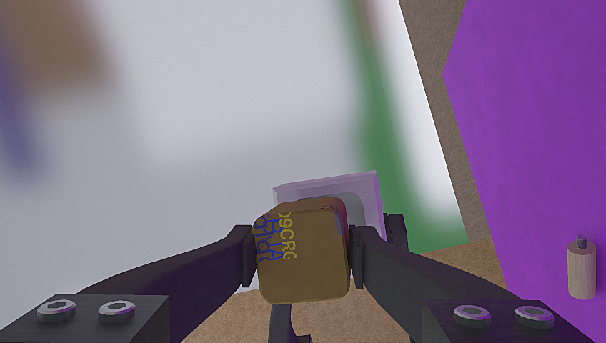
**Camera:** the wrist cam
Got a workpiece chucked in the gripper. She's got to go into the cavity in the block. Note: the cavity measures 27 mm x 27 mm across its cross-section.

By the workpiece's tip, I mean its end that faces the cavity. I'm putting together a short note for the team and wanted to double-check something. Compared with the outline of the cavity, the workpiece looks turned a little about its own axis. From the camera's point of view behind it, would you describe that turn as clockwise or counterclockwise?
Clockwise
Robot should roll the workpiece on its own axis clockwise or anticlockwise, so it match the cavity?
anticlockwise
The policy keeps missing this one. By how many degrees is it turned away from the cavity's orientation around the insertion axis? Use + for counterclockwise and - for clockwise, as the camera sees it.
-2°
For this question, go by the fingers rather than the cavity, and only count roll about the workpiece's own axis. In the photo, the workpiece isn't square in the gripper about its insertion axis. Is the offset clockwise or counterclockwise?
Counterclockwise
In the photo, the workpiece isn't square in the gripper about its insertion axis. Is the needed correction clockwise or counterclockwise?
Clockwise
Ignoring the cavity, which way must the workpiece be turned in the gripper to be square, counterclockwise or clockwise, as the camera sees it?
It must be turned clockwise in the gripper.
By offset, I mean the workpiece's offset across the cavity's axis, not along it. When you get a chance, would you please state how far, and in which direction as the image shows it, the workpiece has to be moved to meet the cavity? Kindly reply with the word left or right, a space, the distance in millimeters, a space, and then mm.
right 5.6 mm
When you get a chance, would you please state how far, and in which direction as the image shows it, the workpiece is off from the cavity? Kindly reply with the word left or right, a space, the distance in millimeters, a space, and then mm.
left 5.6 mm
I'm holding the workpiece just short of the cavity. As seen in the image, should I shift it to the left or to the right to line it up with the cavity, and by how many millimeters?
To the right, 5.6 mm
